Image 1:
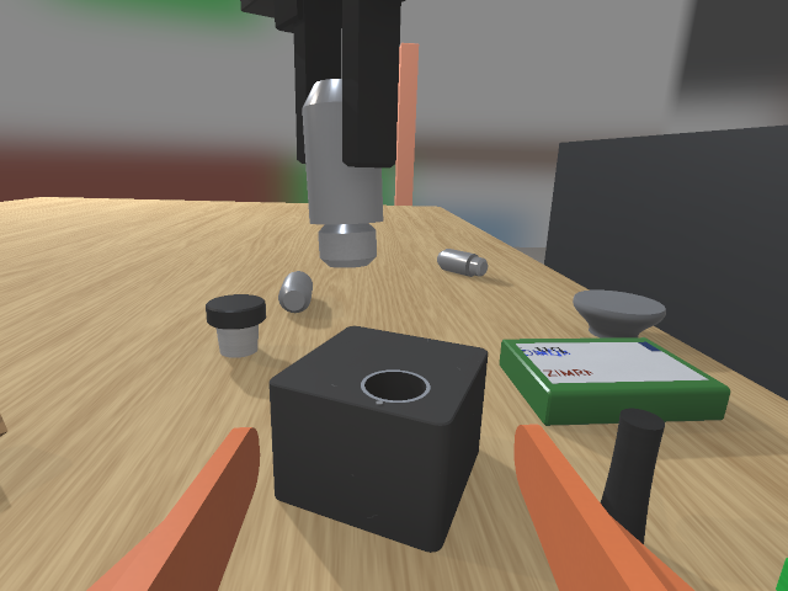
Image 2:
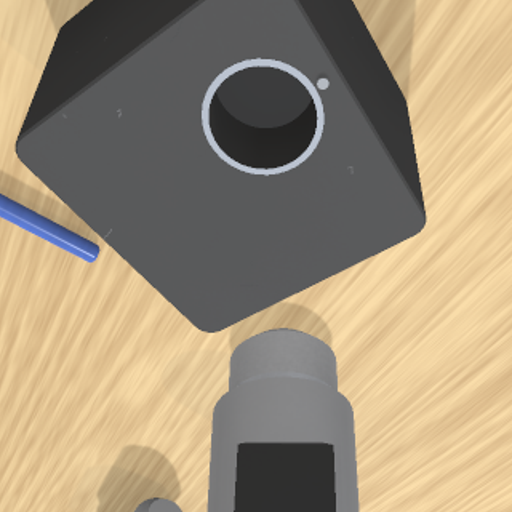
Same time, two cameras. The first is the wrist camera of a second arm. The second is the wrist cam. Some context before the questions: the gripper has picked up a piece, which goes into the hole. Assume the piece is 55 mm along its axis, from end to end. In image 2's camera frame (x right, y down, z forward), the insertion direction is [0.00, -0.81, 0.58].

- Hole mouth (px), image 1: [395, 385]
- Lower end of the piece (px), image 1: [348, 264]
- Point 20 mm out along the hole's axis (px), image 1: [397, 325]
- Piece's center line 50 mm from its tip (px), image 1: [340, 103]
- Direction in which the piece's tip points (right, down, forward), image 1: [0.03, 0.98, 0.21]
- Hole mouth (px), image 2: [262, 120]
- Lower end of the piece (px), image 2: [283, 351]
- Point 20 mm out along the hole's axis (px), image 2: [260, 187]
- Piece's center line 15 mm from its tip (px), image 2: [283, 423]
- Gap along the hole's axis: 34.6 mm
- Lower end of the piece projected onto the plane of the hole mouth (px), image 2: [284, 228]
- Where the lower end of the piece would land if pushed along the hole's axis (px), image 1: [348, 361]
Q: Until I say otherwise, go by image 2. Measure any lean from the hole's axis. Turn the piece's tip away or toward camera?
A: away
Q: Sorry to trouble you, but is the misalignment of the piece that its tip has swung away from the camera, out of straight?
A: No
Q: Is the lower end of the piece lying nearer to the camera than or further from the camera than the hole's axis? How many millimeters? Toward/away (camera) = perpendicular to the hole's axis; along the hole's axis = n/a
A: Further, 23.3 mm
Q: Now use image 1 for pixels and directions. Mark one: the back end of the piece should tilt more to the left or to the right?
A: right
